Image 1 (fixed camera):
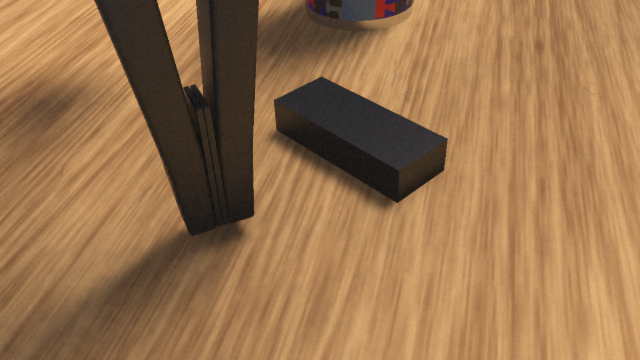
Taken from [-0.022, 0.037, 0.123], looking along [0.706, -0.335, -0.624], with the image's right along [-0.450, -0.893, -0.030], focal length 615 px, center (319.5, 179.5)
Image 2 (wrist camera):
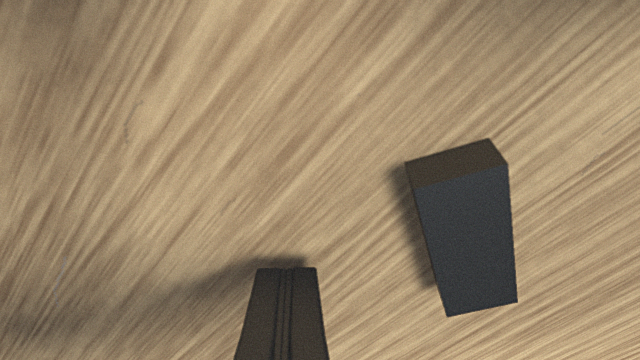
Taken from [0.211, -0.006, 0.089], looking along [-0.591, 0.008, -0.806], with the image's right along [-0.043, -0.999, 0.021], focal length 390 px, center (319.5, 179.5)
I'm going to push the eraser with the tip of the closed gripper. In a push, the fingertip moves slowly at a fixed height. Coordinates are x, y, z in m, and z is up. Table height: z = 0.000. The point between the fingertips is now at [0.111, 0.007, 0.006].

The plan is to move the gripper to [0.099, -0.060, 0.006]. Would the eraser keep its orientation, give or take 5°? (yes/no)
no
